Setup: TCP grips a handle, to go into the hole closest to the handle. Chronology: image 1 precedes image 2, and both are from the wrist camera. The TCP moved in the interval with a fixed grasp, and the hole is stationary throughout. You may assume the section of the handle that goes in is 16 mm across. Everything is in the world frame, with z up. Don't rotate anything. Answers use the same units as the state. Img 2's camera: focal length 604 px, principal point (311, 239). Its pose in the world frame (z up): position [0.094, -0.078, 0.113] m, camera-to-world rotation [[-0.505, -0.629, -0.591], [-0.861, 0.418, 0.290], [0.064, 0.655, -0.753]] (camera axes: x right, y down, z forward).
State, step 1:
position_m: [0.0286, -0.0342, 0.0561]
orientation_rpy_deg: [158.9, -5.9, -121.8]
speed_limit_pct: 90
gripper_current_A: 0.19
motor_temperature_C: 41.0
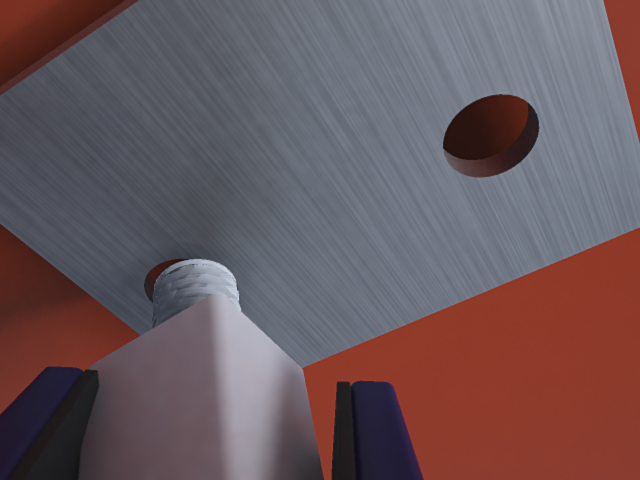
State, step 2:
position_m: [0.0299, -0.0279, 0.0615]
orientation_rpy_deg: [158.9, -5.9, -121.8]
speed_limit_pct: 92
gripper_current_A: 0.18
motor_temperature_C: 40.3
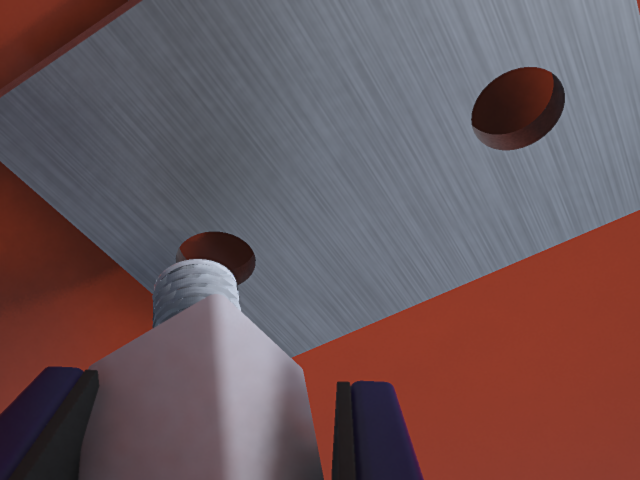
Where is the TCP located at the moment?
[0.0299, -0.0279, 0.0615]
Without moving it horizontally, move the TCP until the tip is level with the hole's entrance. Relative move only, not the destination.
[0.0000, 0.0000, -0.0118]
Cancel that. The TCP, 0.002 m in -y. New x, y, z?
[0.0299, -0.0299, 0.0615]
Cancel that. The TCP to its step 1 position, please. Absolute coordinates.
[0.0286, -0.0342, 0.0561]
